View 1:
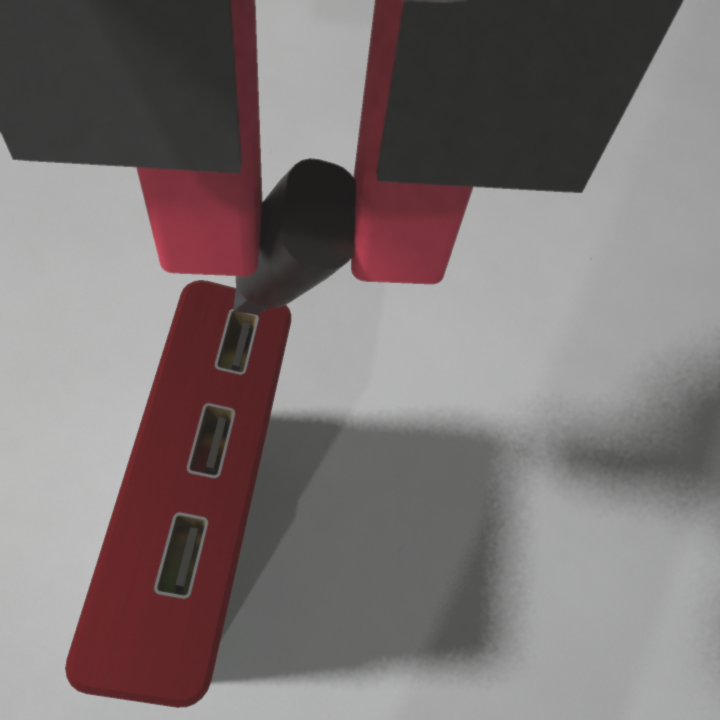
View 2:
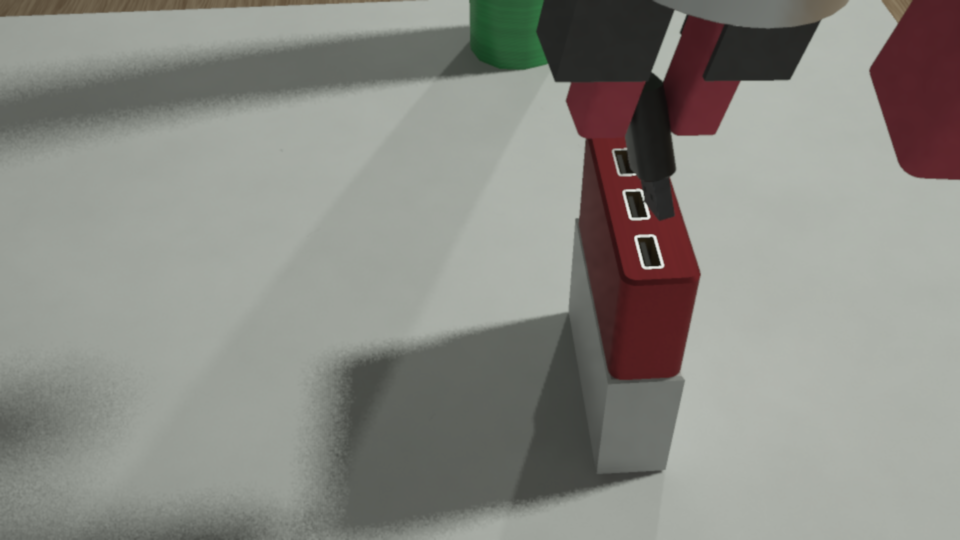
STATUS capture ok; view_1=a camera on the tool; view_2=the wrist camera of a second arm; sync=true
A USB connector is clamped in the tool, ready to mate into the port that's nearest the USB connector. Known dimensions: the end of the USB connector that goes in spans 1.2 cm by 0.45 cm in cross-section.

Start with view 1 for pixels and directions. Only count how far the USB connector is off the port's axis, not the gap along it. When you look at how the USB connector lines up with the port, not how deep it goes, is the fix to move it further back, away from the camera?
No
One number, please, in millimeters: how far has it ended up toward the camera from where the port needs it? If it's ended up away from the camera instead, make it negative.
-3.4 mm
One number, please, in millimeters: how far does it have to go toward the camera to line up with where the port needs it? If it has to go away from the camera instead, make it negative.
+3.4 mm
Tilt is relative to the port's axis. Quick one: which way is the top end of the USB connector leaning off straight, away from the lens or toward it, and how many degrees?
Toward the lens, 14°
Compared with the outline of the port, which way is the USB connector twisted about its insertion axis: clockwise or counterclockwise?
It's twisted counterclockwise.
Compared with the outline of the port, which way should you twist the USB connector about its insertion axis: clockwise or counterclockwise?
Twist it clockwise.
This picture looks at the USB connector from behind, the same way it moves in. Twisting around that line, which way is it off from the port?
Counterclockwise.
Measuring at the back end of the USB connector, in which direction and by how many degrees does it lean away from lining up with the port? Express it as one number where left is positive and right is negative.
-11°
